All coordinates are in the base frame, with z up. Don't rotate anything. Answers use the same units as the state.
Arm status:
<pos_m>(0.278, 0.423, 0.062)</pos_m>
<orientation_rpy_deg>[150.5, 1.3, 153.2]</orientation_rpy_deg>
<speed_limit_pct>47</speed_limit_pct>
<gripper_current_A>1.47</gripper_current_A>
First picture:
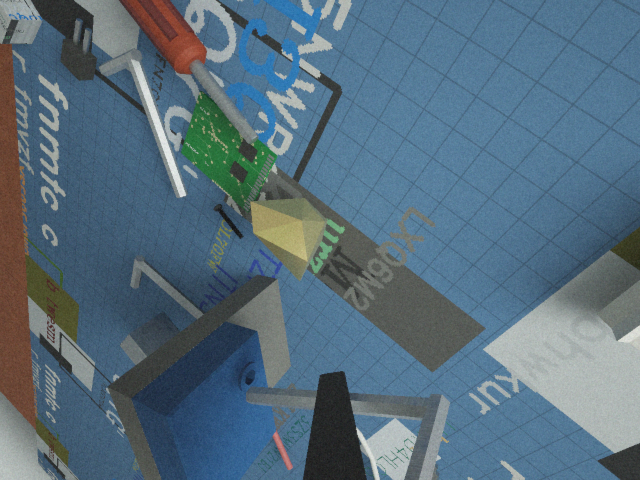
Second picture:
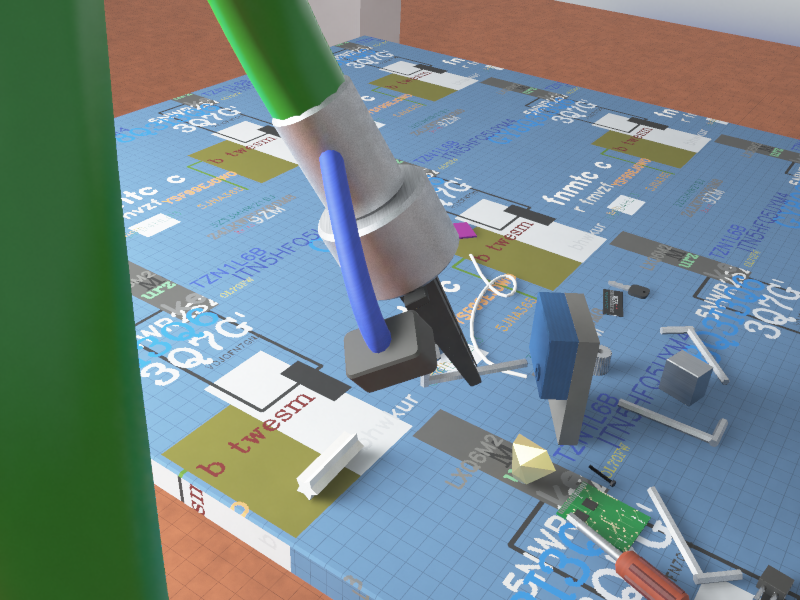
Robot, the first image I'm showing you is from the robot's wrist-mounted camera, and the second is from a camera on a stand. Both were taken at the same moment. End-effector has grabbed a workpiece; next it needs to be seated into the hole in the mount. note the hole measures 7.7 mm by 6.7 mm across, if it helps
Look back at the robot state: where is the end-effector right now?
(0.278, 0.423, 0.062)
